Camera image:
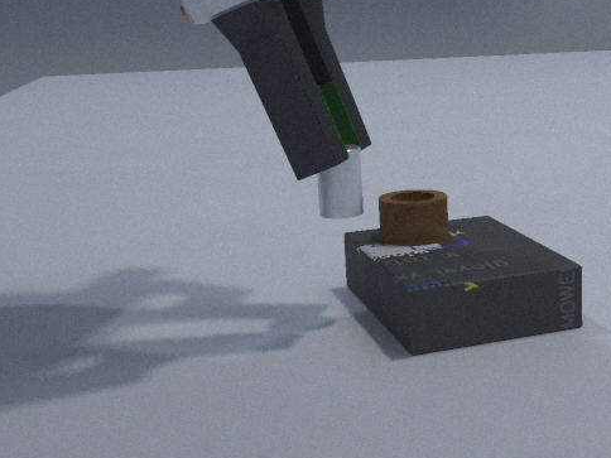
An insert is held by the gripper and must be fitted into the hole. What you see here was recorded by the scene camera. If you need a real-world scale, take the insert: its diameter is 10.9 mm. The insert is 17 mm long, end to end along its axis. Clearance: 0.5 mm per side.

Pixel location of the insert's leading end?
(341, 213)

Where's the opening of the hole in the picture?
(412, 196)

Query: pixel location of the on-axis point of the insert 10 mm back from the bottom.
(339, 174)

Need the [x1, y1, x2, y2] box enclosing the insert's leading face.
[319, 208, 363, 218]

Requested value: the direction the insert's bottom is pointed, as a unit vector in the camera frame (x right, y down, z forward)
[0.03, 0.98, 0.19]

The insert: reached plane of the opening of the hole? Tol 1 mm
yes

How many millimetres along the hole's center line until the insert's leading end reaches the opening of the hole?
0.2 mm

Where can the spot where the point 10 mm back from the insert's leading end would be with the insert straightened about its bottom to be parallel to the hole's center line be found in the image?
(339, 174)

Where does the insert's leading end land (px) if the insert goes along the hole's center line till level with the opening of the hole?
(341, 214)

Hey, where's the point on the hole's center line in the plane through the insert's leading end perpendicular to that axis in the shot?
(412, 196)

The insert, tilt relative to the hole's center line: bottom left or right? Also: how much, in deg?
0.0 deg

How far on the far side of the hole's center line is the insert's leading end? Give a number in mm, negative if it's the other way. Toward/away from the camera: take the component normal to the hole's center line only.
-16.9

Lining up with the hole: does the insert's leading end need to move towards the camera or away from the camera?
away

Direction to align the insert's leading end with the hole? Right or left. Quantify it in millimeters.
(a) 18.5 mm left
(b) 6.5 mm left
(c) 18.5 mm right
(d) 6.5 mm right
c

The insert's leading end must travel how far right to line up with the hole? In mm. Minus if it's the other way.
18.5
